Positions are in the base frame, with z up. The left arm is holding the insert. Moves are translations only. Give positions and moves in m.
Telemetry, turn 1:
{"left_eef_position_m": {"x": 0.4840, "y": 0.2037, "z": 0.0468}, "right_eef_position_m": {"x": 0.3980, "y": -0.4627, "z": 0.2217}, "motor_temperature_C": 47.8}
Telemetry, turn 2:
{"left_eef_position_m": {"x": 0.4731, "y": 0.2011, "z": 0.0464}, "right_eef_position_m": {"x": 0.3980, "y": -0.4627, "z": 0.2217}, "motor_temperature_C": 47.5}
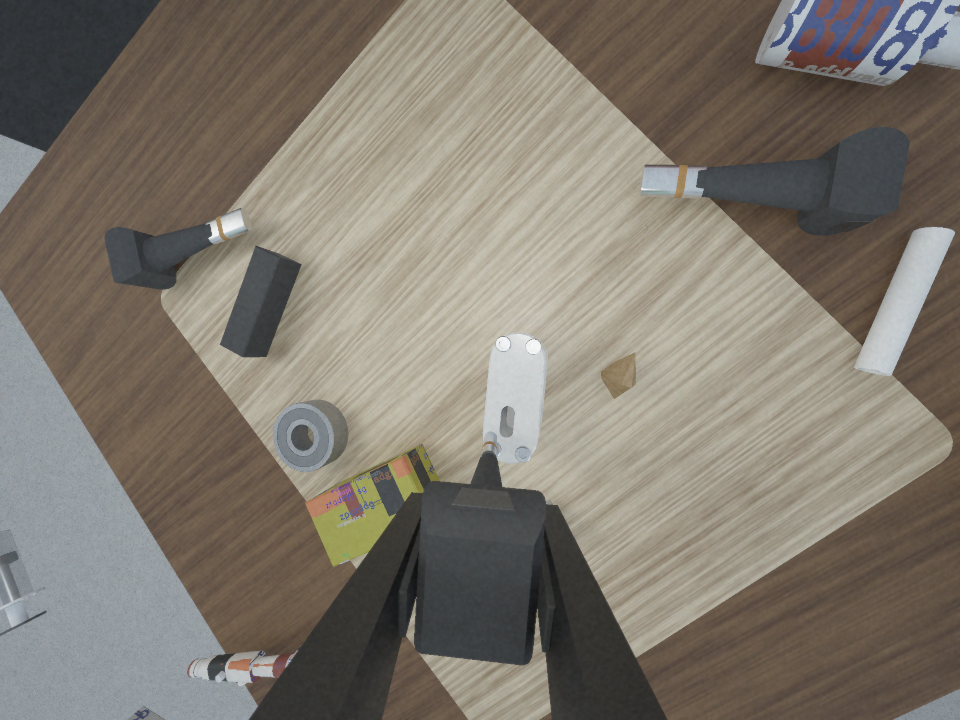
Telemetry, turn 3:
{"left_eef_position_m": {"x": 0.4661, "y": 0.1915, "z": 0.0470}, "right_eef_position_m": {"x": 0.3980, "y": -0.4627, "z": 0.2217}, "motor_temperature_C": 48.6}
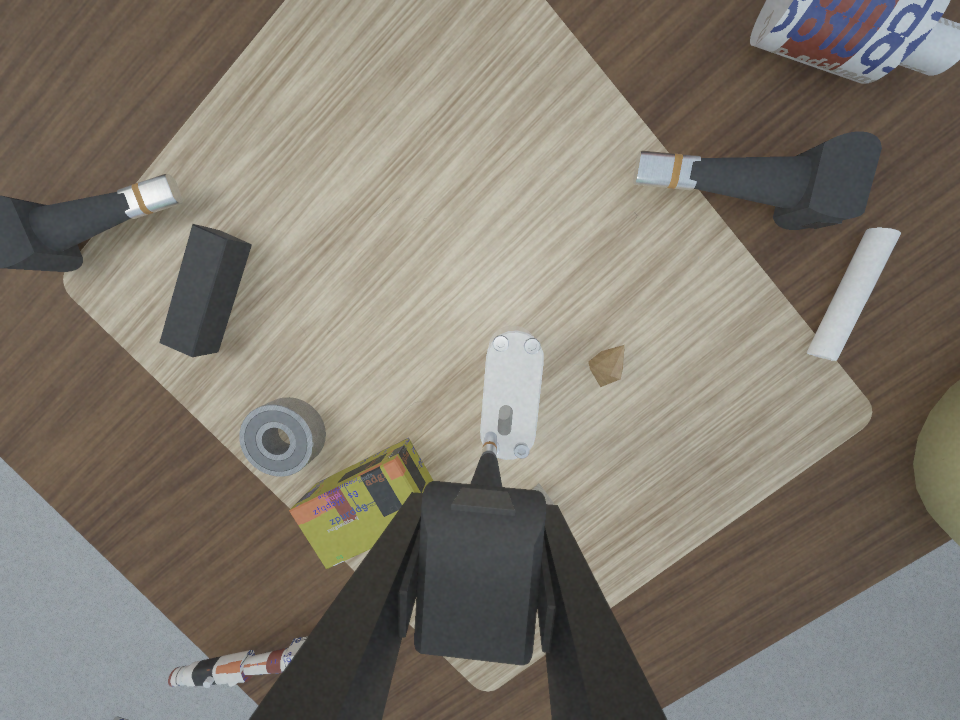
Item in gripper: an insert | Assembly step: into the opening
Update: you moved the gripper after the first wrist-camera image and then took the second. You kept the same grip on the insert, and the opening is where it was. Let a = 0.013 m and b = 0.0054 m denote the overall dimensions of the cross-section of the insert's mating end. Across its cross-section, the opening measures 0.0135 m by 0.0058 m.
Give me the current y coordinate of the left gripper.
0.1915 m
